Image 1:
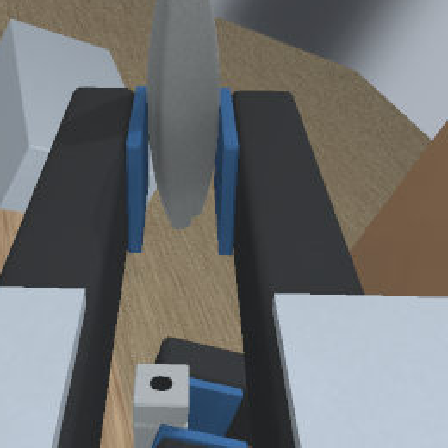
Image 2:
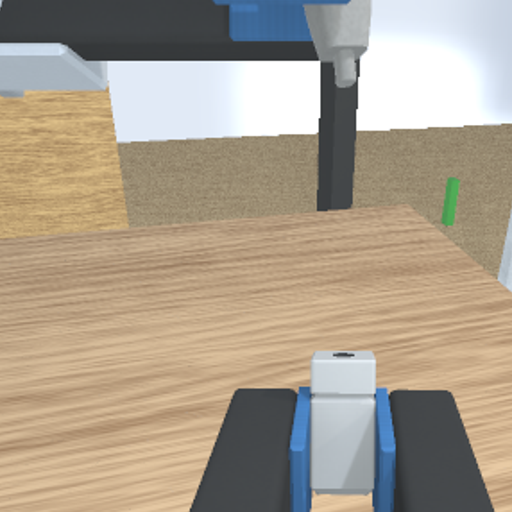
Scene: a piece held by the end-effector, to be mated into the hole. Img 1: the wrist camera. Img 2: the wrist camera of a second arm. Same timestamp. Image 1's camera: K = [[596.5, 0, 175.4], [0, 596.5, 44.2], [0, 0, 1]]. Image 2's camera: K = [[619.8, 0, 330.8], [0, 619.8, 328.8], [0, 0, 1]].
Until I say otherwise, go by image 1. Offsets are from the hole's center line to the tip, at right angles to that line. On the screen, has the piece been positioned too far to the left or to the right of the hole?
It has been positioned too far to the right.
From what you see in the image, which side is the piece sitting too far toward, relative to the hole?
The right
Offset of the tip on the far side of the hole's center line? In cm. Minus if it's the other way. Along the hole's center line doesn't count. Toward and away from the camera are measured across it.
0.01
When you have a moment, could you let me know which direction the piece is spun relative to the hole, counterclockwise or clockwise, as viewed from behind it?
Counterclockwise
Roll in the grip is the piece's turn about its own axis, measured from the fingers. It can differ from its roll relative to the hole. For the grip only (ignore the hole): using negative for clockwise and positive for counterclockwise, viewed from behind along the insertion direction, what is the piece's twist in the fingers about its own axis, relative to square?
21°
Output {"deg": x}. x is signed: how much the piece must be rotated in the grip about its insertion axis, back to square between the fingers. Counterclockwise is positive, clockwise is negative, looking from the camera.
{"deg": -21}
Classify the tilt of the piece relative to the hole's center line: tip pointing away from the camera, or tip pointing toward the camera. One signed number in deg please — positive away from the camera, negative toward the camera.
7
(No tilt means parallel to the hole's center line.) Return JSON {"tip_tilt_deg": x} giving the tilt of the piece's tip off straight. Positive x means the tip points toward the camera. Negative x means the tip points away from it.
{"tip_tilt_deg": -7}
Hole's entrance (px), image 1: (161, 383)
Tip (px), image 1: (181, 223)
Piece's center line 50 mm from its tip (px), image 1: (183, 2)
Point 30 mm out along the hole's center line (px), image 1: (161, 283)
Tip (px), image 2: (346, 83)
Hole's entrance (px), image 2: (343, 354)
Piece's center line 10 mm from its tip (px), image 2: (339, 21)
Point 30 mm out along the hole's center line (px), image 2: (344, 184)
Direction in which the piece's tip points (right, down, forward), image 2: [0.11, 0.99, 0.09]
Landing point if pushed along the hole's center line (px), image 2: (344, 358)
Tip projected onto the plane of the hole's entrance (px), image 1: (178, 383)
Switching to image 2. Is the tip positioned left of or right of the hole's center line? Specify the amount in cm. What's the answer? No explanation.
Right, 0.02 cm
